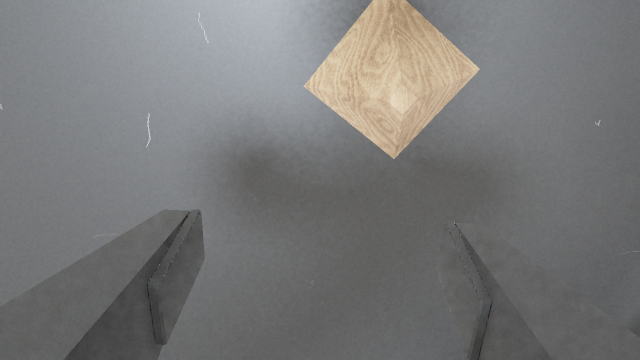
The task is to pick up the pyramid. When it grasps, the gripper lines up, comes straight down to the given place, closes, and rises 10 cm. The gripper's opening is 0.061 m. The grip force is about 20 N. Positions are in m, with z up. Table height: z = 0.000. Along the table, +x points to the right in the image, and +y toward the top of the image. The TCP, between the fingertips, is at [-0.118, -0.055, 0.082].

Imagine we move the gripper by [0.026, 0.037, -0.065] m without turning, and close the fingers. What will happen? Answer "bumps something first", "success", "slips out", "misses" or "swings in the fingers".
slips out

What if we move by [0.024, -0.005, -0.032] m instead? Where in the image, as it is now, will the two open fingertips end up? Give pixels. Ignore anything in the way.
[304, 199] and [493, 207]
